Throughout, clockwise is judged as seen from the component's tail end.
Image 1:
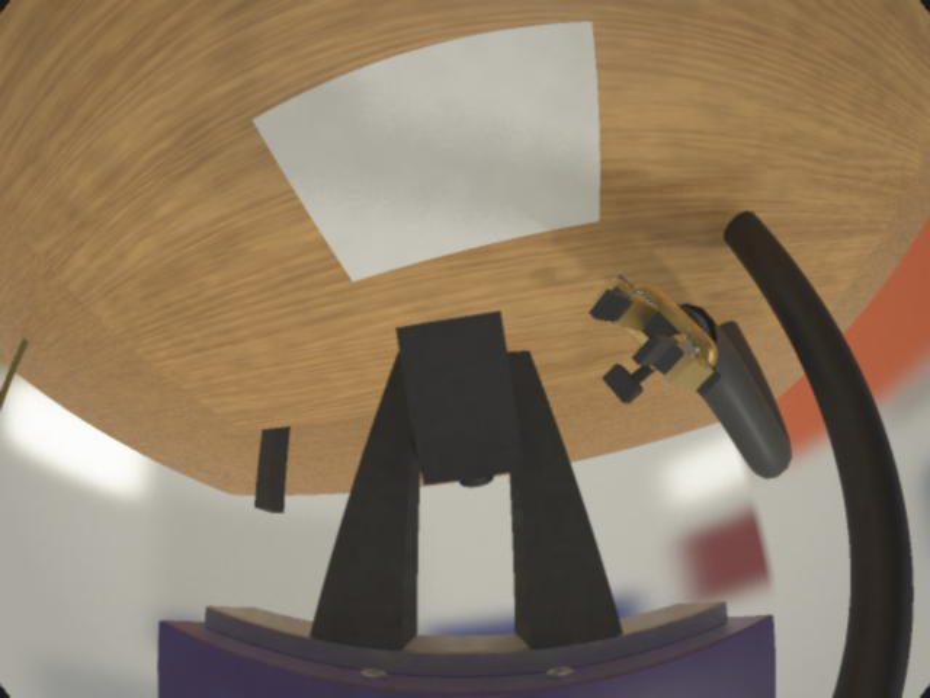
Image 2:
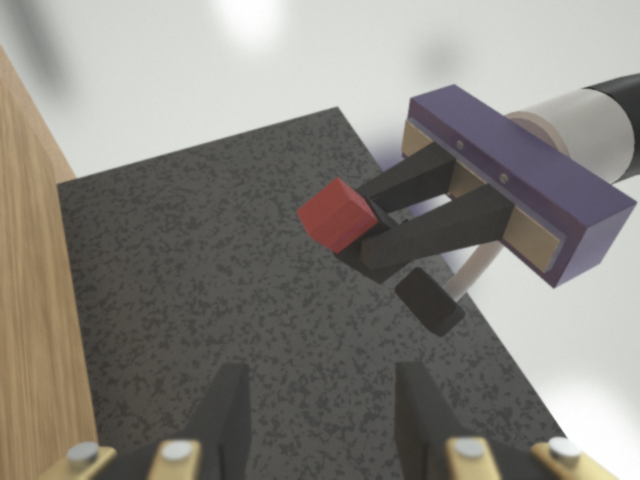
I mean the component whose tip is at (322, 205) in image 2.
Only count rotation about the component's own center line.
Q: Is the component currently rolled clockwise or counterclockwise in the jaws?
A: counterclockwise
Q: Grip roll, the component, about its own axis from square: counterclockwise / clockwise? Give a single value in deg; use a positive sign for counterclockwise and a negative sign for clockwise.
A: +8.7
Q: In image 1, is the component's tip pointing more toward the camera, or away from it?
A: away
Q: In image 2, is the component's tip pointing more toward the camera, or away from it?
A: toward
